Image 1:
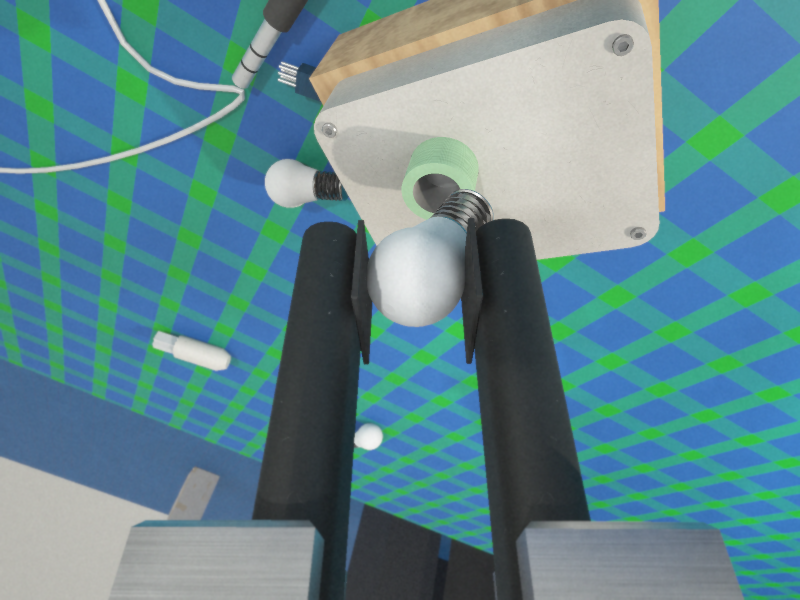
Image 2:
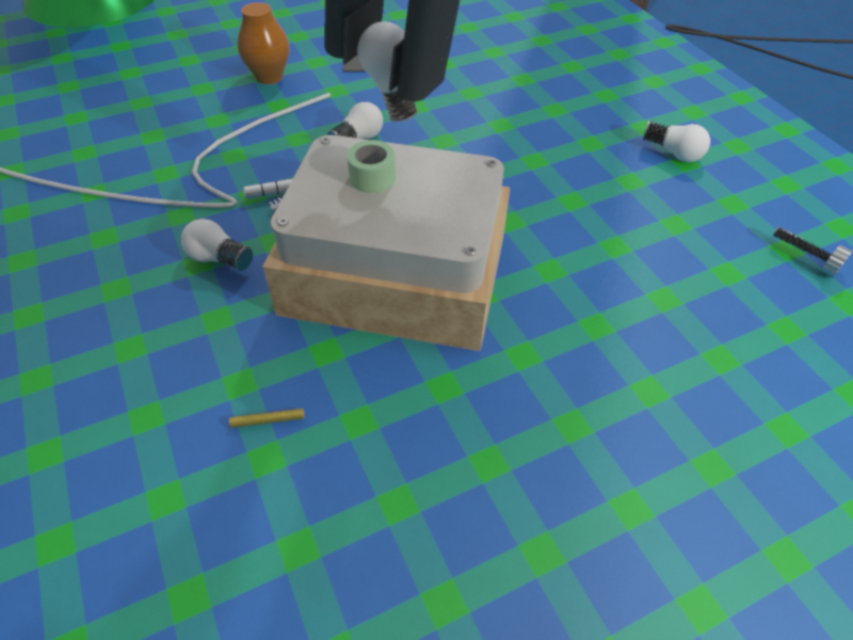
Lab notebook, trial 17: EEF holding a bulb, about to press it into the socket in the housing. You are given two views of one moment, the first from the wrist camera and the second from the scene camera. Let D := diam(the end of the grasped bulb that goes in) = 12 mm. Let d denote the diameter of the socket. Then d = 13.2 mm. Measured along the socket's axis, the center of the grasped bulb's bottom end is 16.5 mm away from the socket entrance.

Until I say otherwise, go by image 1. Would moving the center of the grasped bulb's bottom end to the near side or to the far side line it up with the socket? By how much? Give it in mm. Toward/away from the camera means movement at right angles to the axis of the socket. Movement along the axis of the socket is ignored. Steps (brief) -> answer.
Image 1: leading end at (470, 210), socket at (437, 194)
Image 2: leading end at (403, 115), socket at (370, 154)
Let g be the gap along the axis, d the offset away from image 1's camera, and s the offset to the right in image 1
s ≈ 9.0 mm
In image 1 it looks 1.6 mm out along the axis: 0.62 g + 0.78 d - 0.04 s = 1.6
In image 2 it looks 13.9 mm out along the axis: 0.81 g - 0.41 d - 0.42 s = 13.9
Solving: g = 16.5 mm, d = -10.6 mm
Answer: 10.6 mm to the far side

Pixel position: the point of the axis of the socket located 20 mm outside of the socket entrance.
(423, 245)

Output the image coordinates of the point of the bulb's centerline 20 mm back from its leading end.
(427, 262)

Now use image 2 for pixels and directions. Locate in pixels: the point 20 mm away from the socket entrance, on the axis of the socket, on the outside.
(367, 111)

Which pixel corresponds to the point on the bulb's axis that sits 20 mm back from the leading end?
(388, 64)

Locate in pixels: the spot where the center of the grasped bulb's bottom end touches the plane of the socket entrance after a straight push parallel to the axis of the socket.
(404, 151)

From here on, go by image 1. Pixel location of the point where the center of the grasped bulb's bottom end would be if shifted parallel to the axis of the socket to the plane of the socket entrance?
(478, 168)
